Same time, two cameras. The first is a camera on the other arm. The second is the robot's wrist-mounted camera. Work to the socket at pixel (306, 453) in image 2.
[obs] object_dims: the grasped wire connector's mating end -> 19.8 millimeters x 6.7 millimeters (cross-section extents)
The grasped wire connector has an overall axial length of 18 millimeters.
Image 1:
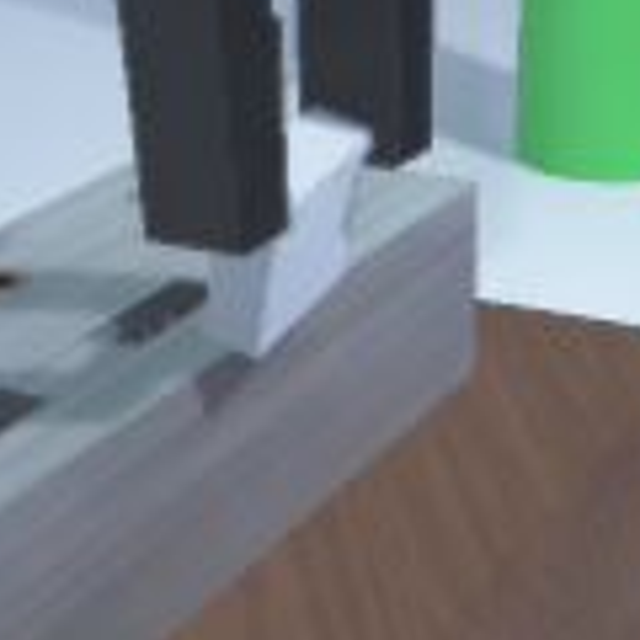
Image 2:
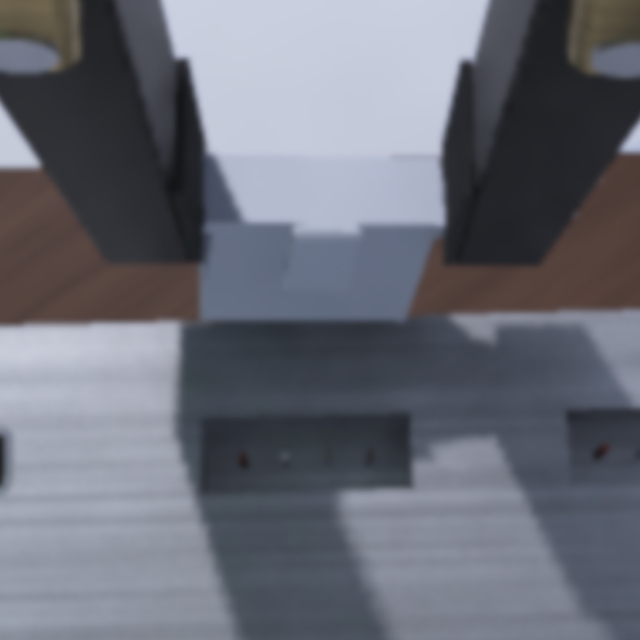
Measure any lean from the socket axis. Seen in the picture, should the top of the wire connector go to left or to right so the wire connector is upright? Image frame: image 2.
left
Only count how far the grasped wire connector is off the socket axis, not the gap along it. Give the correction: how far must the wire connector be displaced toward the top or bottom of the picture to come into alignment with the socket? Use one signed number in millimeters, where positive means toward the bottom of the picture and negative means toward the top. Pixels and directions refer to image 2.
+15.3 mm
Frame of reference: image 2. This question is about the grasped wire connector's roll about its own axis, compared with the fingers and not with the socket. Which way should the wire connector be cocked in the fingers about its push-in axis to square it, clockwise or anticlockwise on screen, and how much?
clockwise, 4°
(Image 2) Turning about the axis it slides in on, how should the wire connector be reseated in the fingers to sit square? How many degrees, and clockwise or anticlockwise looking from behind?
4 degrees clockwise
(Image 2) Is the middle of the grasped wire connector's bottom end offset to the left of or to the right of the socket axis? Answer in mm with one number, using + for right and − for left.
-0.5
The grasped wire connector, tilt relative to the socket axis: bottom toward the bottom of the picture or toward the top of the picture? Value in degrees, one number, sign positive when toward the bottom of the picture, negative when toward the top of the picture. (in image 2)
16
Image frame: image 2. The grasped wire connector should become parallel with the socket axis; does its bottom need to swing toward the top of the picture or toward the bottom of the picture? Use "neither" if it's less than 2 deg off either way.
Up
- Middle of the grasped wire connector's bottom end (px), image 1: (274, 305)
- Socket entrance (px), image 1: (157, 311)
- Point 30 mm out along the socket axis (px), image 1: (133, 29)
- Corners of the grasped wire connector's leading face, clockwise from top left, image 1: (202, 336), (289, 252), (341, 276), (257, 361)
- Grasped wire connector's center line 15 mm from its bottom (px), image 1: (293, 182)
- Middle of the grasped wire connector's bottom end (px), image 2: (301, 292)
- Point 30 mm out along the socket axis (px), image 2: (303, 392)
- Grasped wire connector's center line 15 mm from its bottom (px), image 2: (321, 205)
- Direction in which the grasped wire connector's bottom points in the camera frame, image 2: [-0.12, 0.53, 0.84]
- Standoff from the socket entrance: 3.1 mm
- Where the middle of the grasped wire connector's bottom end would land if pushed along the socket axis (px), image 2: (301, 300)
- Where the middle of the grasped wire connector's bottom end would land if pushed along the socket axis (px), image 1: (275, 332)
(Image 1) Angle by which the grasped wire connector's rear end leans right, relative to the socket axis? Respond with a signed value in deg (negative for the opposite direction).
9
